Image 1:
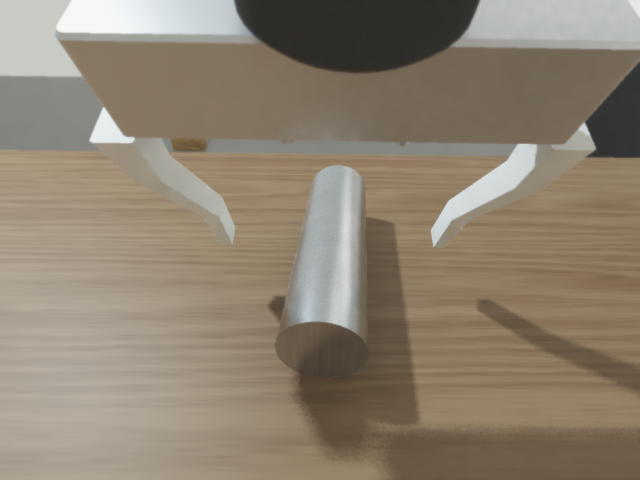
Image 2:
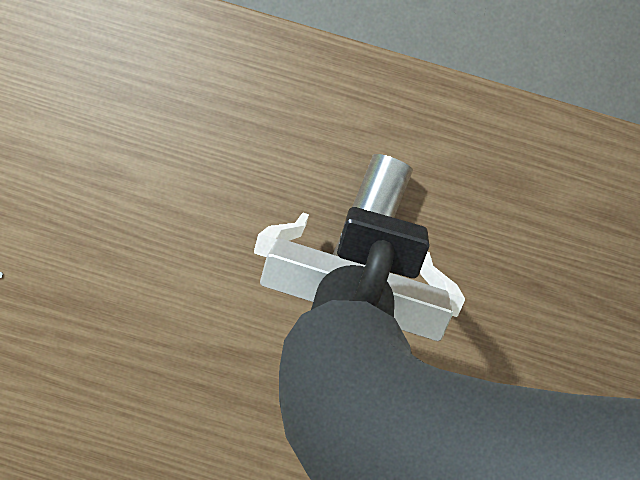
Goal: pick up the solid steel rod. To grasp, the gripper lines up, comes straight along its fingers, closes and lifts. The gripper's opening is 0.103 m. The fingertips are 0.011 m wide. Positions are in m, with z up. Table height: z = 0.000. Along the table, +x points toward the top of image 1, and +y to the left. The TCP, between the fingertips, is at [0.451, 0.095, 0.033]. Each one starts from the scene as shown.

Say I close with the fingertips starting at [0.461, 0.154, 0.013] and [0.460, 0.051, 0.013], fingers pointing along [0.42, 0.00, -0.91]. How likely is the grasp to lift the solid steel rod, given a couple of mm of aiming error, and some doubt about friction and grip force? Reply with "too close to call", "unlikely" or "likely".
too close to call

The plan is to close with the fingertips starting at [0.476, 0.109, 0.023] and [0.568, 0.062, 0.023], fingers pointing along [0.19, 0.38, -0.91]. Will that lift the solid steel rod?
No

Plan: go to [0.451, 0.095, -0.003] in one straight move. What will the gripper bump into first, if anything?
The table

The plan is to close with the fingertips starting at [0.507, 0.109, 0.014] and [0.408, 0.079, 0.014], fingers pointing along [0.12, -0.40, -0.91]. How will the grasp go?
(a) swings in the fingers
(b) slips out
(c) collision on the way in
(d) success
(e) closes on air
c

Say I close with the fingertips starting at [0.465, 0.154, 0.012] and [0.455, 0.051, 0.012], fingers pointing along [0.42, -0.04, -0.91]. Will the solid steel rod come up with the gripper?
Yes
